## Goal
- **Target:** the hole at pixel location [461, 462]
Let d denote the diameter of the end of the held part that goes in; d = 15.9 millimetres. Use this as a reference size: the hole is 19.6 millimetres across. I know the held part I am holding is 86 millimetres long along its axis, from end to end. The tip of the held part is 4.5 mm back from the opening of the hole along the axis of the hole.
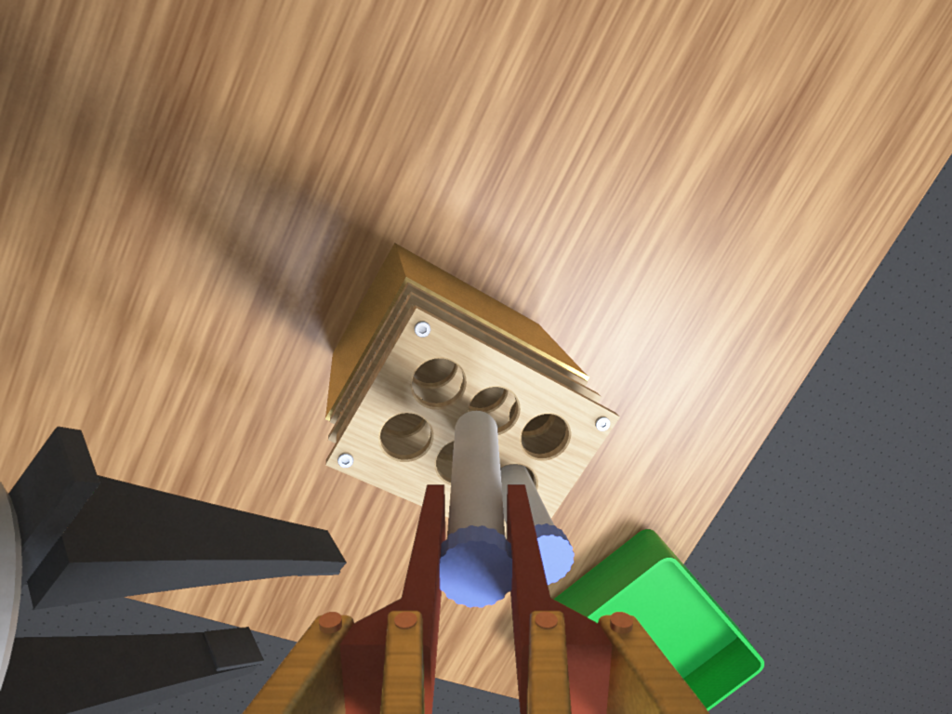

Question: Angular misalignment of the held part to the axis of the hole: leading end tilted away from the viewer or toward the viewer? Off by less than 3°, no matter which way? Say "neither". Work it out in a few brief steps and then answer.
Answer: Leading end at (476, 429)
50 mm back along its center line: (476, 498)
If it were straight, that would be at (504, 499)
The difference has a component of 9.6 px toward the viewer
At about 2.81 px/mm, that's 9.6 / 2.81 = 3.4 mm
Its tail end leans asin(3.4 / 50) = 4° that way, so its leading end points away from the viewer
Answer: Away
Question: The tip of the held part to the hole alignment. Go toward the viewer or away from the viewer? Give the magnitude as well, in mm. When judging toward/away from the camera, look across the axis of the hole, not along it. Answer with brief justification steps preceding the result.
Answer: Leading end at (476, 429), hole at (461, 462)
Gap along the axis ≈ 4.5 mm
Pushed straight in, it lands at (474, 424)
Its miss has a component of 32.0 px toward the viewer
Scale that way ≈ 2.3 px/mm
Offset = 32.0 / 2.3 = 13.9 mm
Answer: Away, 13.9 mm
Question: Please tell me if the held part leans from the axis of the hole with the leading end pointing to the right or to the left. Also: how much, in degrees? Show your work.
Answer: Leading end at (476, 429)
50 mm back along its center line: (476, 498)
If it were straight, that would be at (504, 499)
The difference has a component of 26.2 px to the left
At about 3.31 px/mm, that's 26.2 / 3.31 = 7.9 mm
Its tail end leans asin(7.9 / 50) = 9° that way, so its leading end points to the right
Answer: Right, 9°
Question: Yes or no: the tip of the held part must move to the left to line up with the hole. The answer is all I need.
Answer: Yes
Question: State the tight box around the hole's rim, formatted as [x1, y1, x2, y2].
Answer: [436, 440, 485, 484]
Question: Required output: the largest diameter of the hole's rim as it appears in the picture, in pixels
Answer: 50 px
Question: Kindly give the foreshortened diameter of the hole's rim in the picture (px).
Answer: 44 px
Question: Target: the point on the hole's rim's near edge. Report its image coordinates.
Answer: (453, 441)
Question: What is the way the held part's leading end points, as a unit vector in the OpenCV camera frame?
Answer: [0.00, -0.31, 0.95]
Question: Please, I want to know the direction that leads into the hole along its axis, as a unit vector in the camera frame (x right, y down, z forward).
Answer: [-0.17, -0.33, 0.93]
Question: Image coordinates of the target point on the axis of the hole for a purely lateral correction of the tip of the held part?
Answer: (462, 468)
